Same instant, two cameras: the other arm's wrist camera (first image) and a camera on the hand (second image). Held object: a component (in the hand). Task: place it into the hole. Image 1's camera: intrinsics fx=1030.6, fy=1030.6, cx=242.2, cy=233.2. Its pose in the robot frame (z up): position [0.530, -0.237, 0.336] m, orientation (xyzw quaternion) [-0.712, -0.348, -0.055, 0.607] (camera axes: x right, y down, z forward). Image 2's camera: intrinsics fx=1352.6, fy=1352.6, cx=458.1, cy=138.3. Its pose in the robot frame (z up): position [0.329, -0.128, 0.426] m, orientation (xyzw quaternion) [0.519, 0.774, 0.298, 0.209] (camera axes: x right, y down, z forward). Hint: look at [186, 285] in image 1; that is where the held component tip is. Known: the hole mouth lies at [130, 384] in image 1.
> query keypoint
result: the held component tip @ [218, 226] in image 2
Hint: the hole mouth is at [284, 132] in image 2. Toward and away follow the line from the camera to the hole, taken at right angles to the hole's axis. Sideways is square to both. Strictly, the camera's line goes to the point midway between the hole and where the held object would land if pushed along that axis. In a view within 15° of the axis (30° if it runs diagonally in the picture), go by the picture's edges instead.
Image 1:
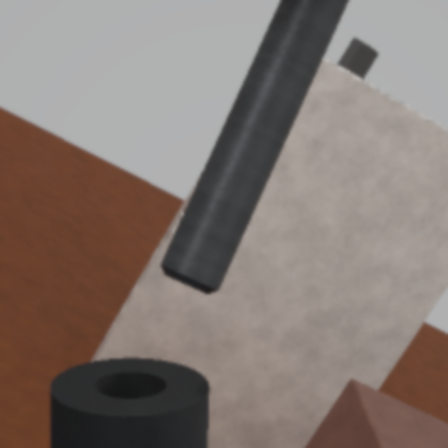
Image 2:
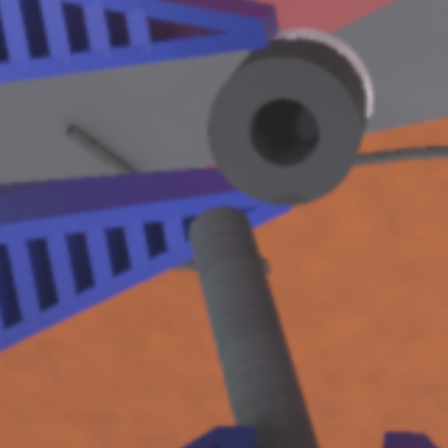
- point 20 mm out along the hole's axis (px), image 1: [131, 259]
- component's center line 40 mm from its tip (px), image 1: [299, 33]
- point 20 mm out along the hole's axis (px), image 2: [266, 166]
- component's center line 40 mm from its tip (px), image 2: [272, 419]
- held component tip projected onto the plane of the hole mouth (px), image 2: [239, 190]
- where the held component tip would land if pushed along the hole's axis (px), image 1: [183, 408]

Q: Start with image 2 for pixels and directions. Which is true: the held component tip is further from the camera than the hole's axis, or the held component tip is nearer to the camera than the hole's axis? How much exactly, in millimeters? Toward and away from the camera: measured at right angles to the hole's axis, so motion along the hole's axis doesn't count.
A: further, 12.0 mm

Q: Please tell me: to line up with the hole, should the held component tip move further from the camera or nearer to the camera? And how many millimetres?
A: nearer, 12.0 mm

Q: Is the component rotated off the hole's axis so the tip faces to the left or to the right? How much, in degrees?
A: left, 26°

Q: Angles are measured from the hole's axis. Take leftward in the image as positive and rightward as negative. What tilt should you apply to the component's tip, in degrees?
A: -26°

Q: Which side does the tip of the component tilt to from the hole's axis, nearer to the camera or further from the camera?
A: nearer

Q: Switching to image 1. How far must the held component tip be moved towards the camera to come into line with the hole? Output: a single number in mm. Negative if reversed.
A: -9.2
